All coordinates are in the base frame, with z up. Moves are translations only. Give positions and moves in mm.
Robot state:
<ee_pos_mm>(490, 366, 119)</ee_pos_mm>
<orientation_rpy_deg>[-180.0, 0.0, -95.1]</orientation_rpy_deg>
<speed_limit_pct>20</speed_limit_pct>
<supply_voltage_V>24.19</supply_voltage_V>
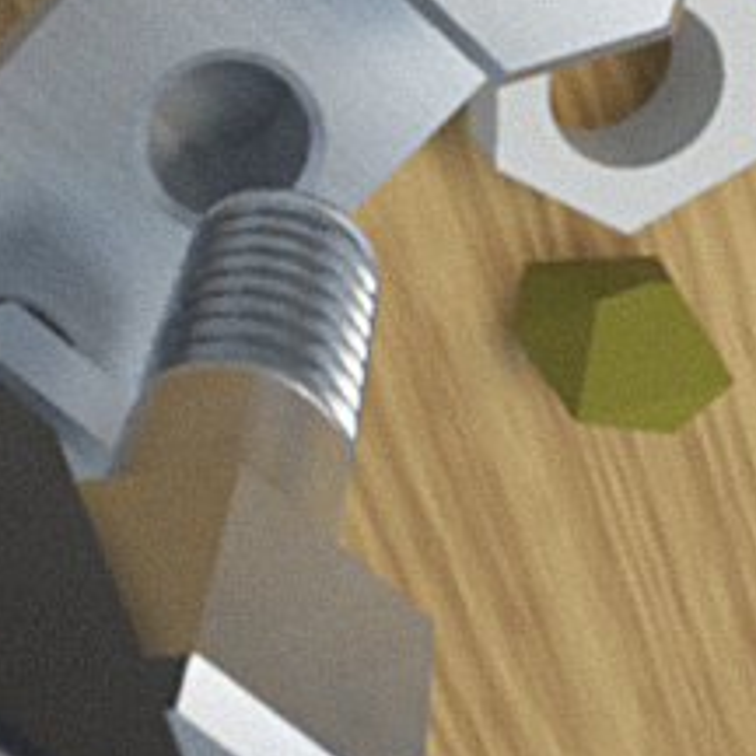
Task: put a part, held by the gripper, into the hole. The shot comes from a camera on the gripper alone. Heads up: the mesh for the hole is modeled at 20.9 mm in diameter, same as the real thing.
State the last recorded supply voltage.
24.19 V
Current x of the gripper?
490 mm
